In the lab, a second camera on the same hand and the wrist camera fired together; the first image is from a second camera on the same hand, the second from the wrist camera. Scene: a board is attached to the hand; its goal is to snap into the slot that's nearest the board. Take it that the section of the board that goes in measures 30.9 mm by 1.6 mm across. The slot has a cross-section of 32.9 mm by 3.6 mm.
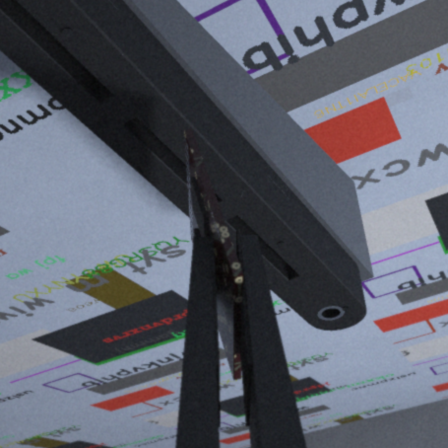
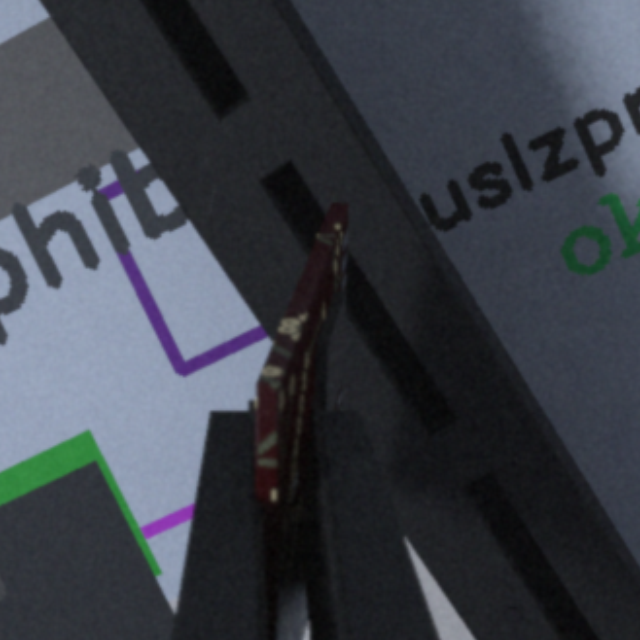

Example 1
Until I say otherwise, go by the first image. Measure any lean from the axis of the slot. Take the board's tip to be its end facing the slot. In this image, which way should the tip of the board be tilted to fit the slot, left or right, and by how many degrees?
Right, 11 degrees
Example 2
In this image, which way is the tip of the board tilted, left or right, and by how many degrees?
Left, 11 degrees
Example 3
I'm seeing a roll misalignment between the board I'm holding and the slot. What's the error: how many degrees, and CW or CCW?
34° CW
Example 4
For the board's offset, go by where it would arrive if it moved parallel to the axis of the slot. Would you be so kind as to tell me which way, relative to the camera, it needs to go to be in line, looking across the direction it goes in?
Away from the camera
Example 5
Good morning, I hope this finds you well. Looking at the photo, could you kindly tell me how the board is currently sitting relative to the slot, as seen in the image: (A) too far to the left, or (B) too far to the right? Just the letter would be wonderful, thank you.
B
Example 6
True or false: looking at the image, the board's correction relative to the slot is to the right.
False
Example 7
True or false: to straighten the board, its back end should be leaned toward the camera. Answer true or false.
false
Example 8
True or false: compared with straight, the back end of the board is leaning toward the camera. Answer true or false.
true
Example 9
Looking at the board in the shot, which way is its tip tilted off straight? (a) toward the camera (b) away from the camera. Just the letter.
b
